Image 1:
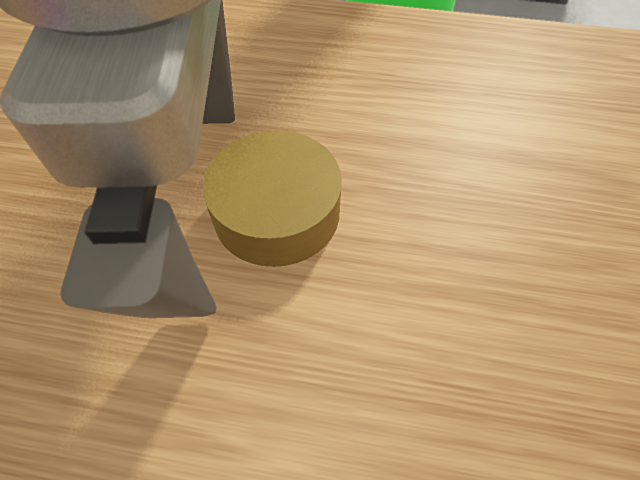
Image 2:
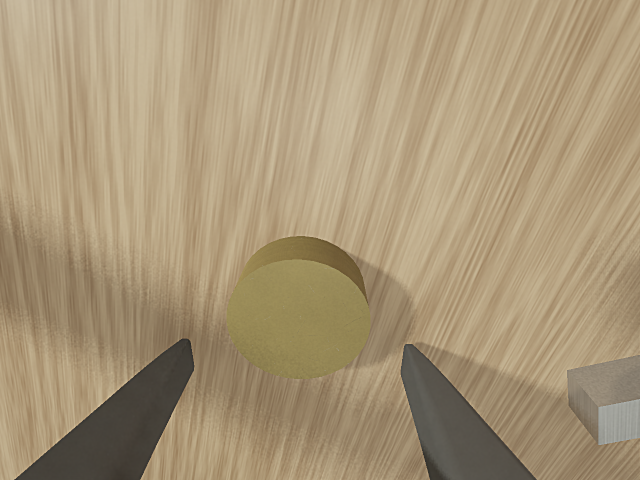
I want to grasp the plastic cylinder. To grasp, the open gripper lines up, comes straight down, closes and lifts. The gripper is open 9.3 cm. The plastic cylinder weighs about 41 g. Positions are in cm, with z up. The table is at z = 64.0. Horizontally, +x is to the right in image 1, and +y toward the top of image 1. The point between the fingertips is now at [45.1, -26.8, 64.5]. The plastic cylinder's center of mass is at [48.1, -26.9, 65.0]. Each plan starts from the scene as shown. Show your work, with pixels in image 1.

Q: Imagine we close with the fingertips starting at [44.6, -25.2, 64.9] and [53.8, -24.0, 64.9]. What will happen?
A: Open fingertips: [196, 166] and [409, 146]
Their height above the table: 0.9 cm
Way in: clear.
The fingers overlap it by 1.2 cm from their tips.
They meet a corner or a slope.
That's too steep for friction to hold.
Answer: It slips out as the fingers close.

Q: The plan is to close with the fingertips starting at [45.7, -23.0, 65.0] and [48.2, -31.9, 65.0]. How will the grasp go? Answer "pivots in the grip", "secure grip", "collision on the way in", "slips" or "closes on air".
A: Open fingertips: [226, 126] and [272, 311]
Their height above the table: 1.0 cm
Way in: clear.
The fingers overlap it by 1.1 cm from their tips.
Width at the pads: 5.1 cm
Once gripped, the pads press on it about 10° from head-on.
Weight: about 41 g
Center of mass: [274, 196], 1.2 cm horizontally from the middle of where it's gripped
The pads can hold that.
Answer: secure grip

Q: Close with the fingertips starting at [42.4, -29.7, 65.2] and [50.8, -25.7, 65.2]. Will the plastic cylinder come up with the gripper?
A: Open fingertips: [117, 253] and [341, 170]
Their height above the table: 1.2 cm
Way in: clear.
The fingers overlap it by 0.9 cm from their tips.
Width at the pads: 5.2 cm
Once gripped, the pads press on it head-on.
Weight: about 41 g
Center of mass: [274, 196], 0.0 cm horizontally from the middle of where it's gripped
The pads can hold that.
Answer: Yes
